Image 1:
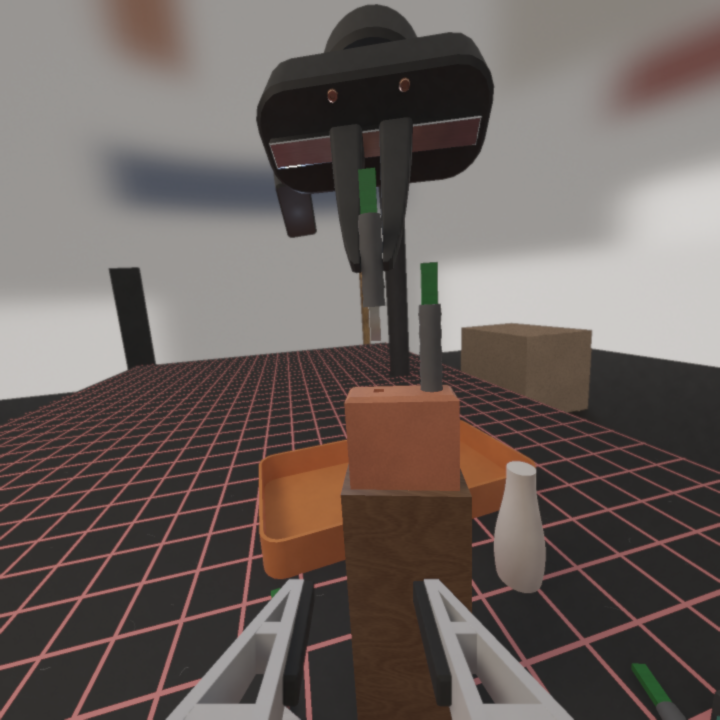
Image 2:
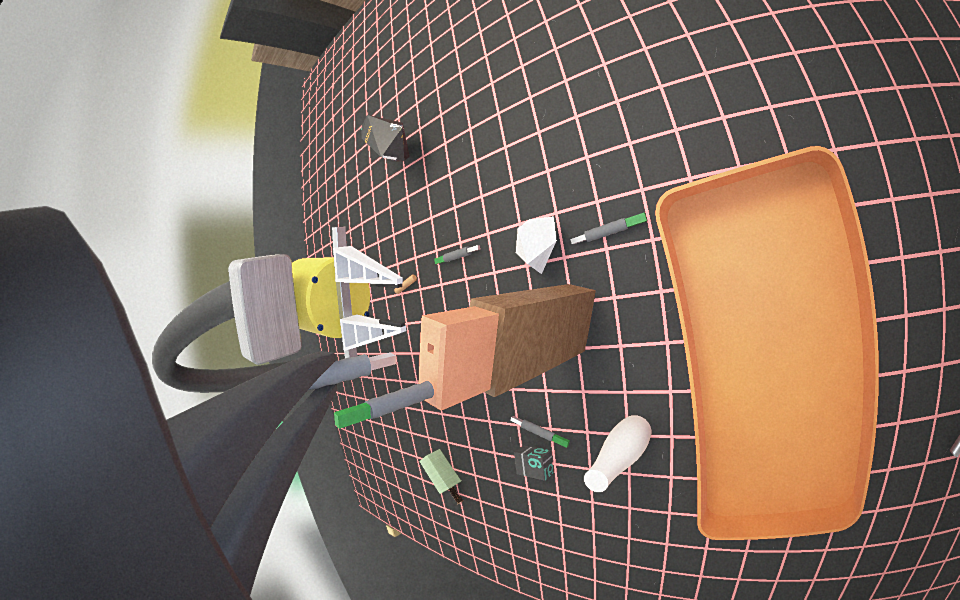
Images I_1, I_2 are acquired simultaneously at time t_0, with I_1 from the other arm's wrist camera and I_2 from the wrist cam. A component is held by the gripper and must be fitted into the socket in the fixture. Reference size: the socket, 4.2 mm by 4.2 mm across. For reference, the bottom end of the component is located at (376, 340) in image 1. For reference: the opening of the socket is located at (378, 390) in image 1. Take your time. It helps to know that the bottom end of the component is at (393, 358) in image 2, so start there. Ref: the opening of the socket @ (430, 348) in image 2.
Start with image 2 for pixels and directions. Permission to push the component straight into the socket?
Yes. It's lined up and straight, so guide it straight in.
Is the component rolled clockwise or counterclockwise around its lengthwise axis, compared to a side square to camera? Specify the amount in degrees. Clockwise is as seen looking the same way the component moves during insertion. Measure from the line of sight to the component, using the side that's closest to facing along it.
Hard to tell from this view: somewhere between 62.0° clockwise and 18.0° clockwise. I'd look again from closer, or from another side.
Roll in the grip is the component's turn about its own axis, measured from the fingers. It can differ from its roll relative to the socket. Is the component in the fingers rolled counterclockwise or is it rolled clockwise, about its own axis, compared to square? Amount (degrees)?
Hard to tell from this view: somewhere between 33.0° clockwise and 11.0° counterclockwise. I'd look again from closer, or from another side.
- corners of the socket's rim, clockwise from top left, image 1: (373, 389), (384, 388), (383, 392), (373, 392)
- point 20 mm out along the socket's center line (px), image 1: (376, 341)
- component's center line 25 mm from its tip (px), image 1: (372, 275)
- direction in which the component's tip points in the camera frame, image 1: [0.07, 0.98, 0.16]
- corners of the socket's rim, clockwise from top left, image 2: (427, 342), (433, 345), (433, 354), (427, 351)
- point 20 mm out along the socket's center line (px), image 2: (394, 357)
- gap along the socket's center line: 20.5 mm
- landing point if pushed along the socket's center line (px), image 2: (430, 348)
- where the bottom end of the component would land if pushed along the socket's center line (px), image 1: (378, 390)
